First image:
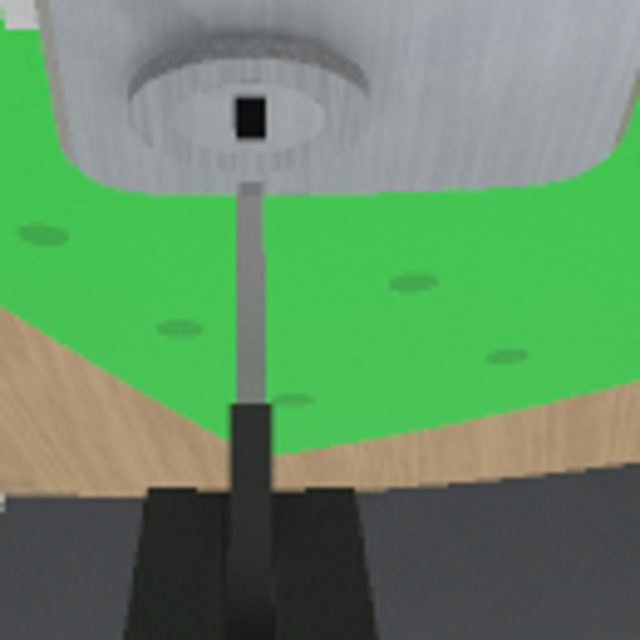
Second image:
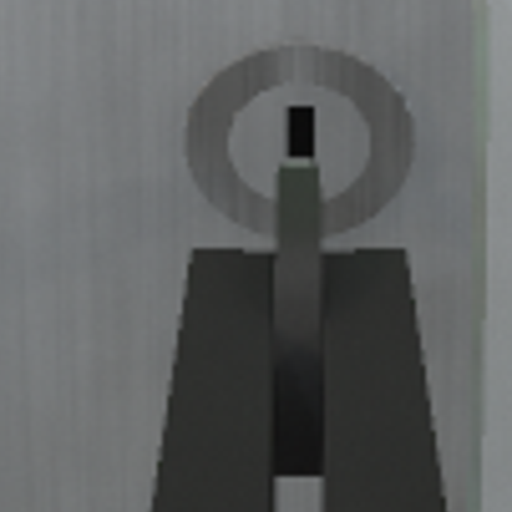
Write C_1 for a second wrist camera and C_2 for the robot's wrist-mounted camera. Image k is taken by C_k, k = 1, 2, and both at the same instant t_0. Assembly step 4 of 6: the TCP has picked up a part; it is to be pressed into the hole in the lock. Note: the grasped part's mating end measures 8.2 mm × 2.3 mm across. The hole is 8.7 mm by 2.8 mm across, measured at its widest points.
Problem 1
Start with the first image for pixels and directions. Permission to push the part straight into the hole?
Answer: Yes. It's lined up and straight, so slide it straight in.
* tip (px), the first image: (250, 188)
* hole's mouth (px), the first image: (250, 118)
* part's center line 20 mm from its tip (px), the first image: (250, 381)
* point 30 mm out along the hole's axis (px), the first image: (249, 404)
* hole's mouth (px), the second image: (299, 144)
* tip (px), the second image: (298, 169)
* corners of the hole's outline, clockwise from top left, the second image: (285, 107), (313, 107), (313, 181), (285, 181)
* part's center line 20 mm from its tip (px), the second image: (298, 244)
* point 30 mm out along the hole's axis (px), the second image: (299, 253)
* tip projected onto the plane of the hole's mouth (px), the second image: (298, 144)
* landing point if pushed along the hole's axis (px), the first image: (250, 118)
